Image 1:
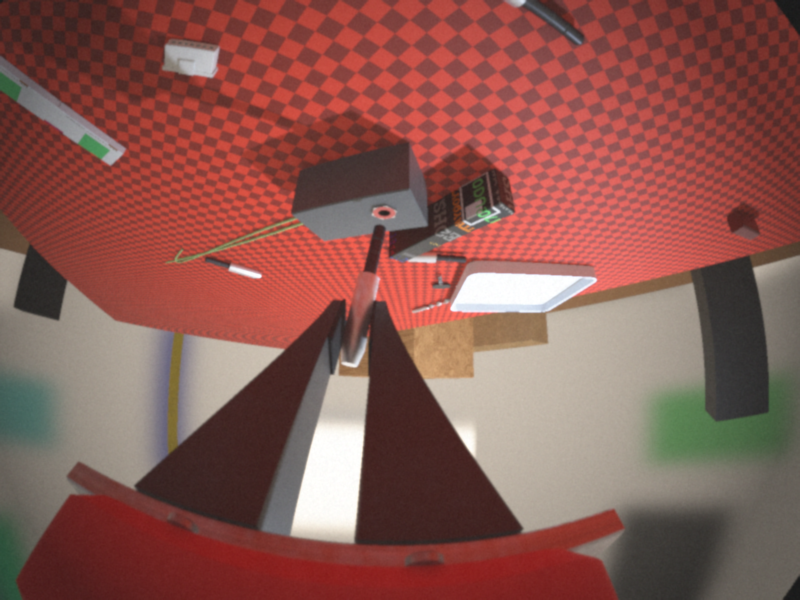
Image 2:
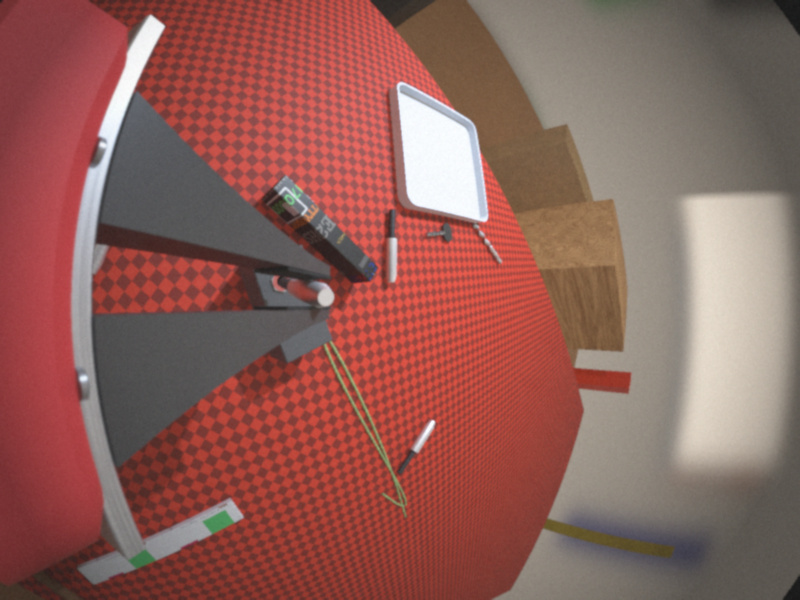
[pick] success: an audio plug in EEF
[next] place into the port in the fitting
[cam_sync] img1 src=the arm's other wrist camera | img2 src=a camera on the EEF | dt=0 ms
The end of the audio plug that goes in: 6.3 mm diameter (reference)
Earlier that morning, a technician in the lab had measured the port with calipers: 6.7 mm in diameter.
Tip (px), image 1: (380, 226)
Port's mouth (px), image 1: (384, 213)
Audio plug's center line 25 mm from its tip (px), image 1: (370, 268)
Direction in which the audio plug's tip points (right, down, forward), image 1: [0.17, -0.91, 0.39]
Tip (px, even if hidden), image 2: (283, 282)
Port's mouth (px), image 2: (281, 281)
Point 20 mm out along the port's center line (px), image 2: (294, 279)
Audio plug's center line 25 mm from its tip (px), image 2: (294, 286)
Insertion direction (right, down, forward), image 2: [-0.67, 0.00, 0.75]
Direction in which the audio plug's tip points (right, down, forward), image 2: [-0.54, -0.15, 0.83]
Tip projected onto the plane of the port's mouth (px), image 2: (277, 283)
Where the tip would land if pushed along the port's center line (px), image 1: (381, 210)

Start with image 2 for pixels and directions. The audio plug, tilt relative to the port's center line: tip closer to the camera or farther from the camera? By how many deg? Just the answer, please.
10° farther

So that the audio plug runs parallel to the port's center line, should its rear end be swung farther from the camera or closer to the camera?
Farther

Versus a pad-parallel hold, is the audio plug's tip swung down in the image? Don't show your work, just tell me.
No

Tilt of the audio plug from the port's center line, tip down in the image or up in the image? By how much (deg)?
7° up

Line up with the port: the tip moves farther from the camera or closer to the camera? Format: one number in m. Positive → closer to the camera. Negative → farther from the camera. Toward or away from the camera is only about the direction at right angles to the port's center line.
-0.003
